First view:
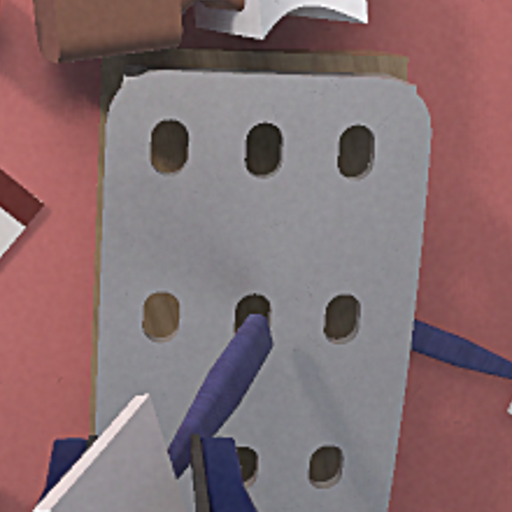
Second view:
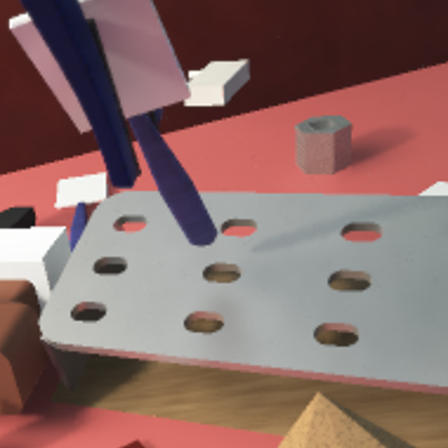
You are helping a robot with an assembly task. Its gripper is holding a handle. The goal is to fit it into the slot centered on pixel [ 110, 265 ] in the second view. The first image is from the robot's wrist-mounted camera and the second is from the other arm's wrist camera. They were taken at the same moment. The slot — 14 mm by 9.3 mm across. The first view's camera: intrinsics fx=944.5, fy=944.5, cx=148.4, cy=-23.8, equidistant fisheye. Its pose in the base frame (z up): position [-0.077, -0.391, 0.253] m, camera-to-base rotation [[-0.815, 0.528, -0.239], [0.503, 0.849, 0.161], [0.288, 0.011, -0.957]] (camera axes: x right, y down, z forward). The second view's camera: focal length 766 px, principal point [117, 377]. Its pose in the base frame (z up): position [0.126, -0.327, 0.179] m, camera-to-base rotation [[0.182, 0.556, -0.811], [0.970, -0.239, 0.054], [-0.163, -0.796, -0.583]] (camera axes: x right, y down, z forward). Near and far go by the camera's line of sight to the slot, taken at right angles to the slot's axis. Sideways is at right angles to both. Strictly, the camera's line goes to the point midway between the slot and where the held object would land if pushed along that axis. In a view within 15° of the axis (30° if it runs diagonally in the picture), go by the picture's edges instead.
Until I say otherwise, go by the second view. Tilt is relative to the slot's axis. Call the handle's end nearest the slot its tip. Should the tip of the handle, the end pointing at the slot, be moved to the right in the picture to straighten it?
No
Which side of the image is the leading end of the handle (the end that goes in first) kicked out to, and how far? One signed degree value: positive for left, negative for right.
-9.2°
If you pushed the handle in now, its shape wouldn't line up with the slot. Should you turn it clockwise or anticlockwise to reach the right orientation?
Turn it clockwise.
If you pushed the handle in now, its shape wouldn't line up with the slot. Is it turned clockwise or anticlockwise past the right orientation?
It's turned anticlockwise past it.
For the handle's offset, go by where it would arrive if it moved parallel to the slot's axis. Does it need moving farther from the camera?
Yes.
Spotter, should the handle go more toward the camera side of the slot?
No
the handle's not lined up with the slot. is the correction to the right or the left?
to the left
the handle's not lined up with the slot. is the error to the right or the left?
to the right
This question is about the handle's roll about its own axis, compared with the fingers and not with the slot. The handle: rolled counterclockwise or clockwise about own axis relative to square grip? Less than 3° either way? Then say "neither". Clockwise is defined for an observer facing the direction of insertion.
Counterclockwise
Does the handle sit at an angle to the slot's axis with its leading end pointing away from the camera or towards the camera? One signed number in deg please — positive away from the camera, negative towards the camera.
+17.3
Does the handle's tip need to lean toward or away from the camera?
It needs to lean toward the camera.
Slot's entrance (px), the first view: [264, 150]
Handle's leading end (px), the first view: [262, 328]
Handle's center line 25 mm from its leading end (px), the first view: [237, 368]
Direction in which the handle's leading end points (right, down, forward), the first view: [0.33, 0.00, 0.95]
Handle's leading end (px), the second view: [205, 241]
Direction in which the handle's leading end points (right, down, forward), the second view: [0.35, 0.30, 0.89]
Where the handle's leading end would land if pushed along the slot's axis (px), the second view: [213, 271]
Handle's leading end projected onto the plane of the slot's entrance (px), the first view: [255, 307]
